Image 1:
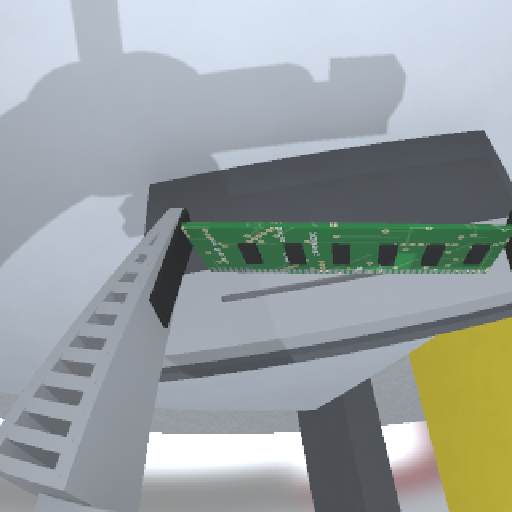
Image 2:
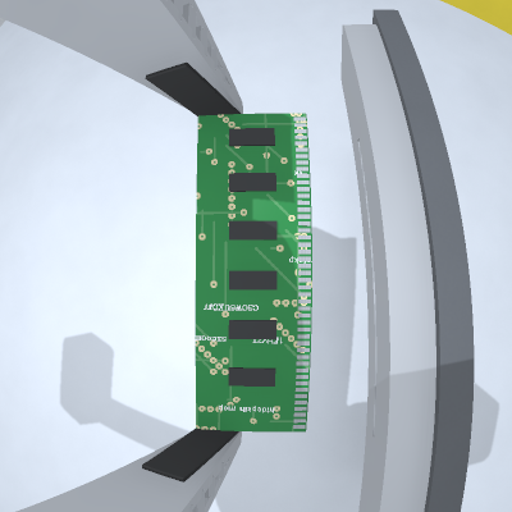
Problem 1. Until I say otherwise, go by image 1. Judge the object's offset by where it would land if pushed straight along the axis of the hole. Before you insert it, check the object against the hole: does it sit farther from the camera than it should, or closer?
Closer

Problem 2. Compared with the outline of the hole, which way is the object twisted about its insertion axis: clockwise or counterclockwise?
It's twisted clockwise.

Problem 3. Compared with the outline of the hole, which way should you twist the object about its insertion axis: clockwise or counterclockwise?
Twist it counterclockwise.

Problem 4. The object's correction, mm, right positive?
-1.5 mm

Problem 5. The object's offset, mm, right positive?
1.5 mm

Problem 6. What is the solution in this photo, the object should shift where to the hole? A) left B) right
A

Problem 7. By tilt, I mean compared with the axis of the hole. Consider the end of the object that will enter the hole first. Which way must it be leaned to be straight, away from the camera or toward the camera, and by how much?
Toward the camera, 7.3°

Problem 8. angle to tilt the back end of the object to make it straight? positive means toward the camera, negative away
-7.3°

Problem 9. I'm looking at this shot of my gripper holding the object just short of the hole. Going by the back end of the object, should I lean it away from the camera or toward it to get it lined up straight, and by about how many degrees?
Away from the camera, 7.3°
